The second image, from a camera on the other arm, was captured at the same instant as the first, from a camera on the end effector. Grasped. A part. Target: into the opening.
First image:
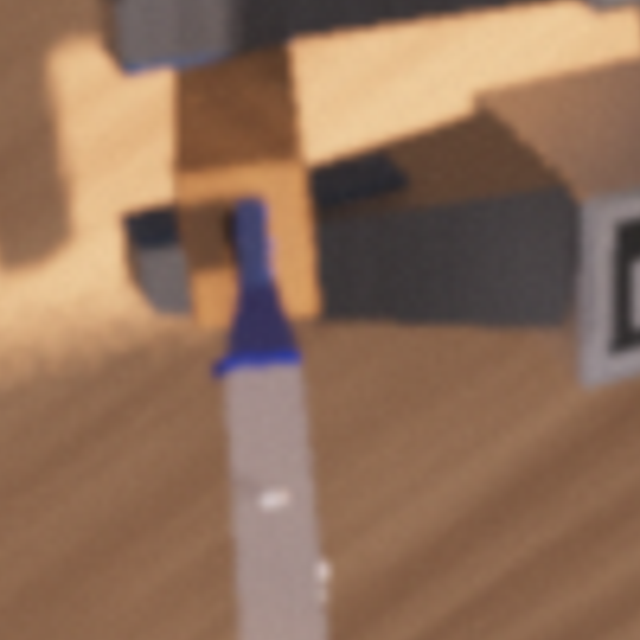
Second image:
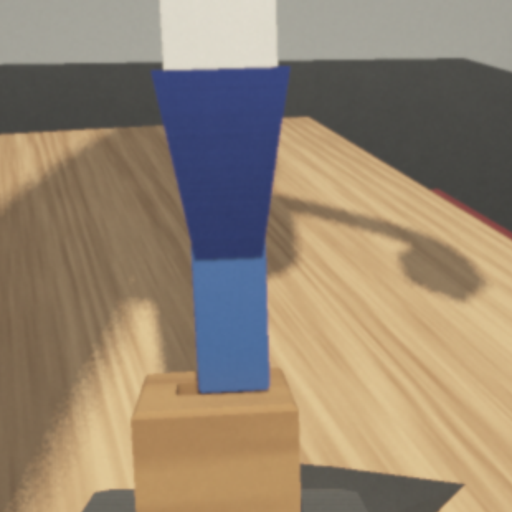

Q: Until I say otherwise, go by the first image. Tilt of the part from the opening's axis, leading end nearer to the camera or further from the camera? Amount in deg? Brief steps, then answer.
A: Leading end at x=254, y=230
30 mm back along its center line: x=272, y=473
If it were straight, that would be at x=263, y=469
The difference has a component of 4.0 px further from the camera
At about 13.45 px/mm, that's 4.0 / 13.45 = 0.3 mm
Its rear end leans asin(0.3 / 30) = 1° that way, so its leading end points nearer to the camera
=> nearer, 1°
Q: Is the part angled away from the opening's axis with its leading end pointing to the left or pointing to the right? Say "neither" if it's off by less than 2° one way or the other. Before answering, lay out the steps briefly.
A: Leading end at x=254, y=230
30 mm back along its center line: x=272, y=473
If it were straight, that would be at x=263, y=469
The difference has a component of 9.3 px to the right
At about 16.01 px/mm, that's 9.3 / 16.01 = 0.6 mm
Its rear end leans asin(0.6 / 30) = 1° that way, so its leading end points to the left
=> neither
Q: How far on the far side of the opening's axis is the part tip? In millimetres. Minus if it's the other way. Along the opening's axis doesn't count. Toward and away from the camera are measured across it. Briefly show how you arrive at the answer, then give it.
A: The first image: leading end at x=254, y=230, opening at x=245, y=249
The second image: leading end at x=234, y=386, opening at x=214, y=387
Let g be the gap along the axis, d the offset away from the first image's camera, and s the offset to the right in the first image
s ≈ 0.6 mm
In the first image it looks -1.3 mm out along the axis: 0.49 g + 0.87 d = -1.3
In the second image it looks 0.0 mm out along the axis: 0.93 g + 0.03 d - 0.36 s = 0.0
Solving: g = 0.3 mm, d = -1.7 mm
=> -1.7
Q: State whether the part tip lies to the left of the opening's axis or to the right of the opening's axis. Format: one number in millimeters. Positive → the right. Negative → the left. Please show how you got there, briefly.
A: Leading end at x=254, y=230, opening at x=245, y=249
Gap along the axis ≈ 0.4 mm
Pushed straight in, it lands at x=254, y=228
Its miss has a component of 9.1 px to the right
Scale that way ≈ 14.1 px/mm
Offset = 9.1 / 14.1 = 0.6 mm
=> 0.6
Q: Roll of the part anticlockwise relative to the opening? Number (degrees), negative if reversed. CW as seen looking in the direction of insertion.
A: -2
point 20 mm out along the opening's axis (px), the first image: x=250, y=402
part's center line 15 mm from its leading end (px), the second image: x=226, y=197
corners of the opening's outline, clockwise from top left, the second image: x=177, y=383, x=251, y=379, x=254, y=392, x=175, y=396
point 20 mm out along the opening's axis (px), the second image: x=205, y=136
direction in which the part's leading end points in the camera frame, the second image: [0.04, 0.99, 0.15]
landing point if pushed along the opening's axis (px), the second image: x=234, y=390
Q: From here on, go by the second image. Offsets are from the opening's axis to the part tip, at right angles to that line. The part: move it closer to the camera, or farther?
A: Farther
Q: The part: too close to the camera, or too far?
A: Too close
